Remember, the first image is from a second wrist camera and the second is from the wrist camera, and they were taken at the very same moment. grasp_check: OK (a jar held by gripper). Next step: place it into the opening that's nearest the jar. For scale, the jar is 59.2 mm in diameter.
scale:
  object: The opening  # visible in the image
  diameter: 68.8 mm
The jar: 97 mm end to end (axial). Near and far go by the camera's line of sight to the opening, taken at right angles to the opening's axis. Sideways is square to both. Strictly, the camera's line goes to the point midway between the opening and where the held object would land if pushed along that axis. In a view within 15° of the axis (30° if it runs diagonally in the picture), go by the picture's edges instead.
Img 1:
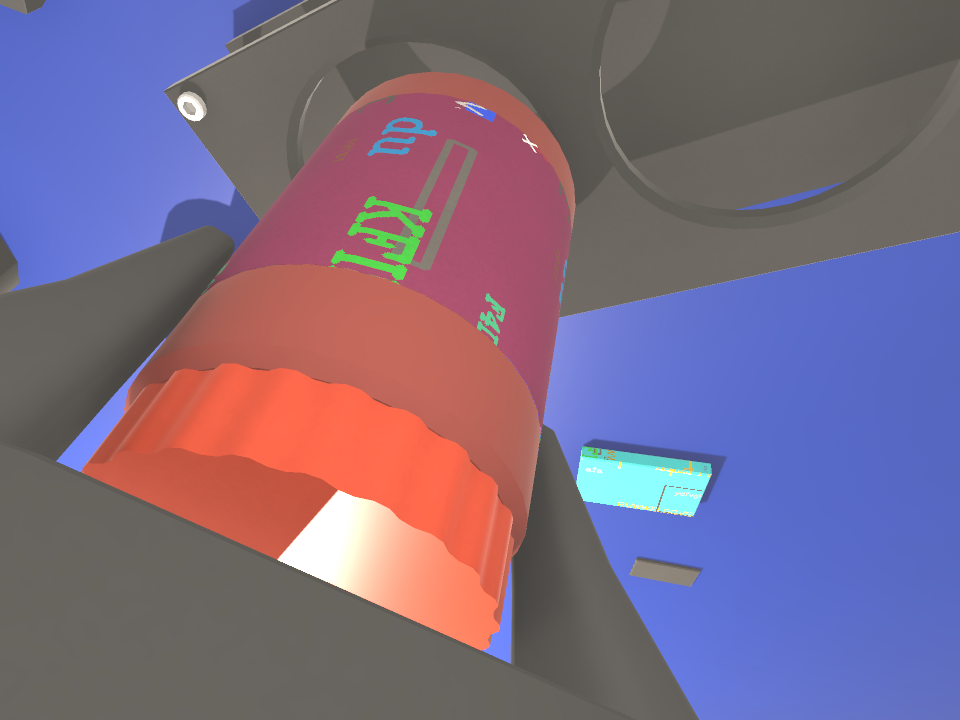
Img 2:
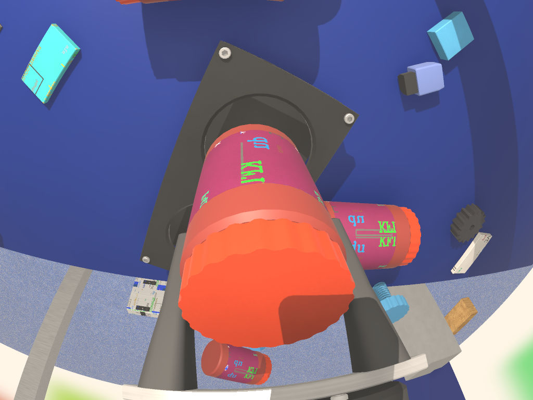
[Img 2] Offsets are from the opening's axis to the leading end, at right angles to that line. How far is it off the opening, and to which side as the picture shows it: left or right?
5.4 mm to the left
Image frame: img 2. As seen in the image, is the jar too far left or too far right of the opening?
Too far left
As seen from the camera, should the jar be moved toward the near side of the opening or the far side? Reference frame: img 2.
near
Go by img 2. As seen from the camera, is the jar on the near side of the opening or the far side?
far
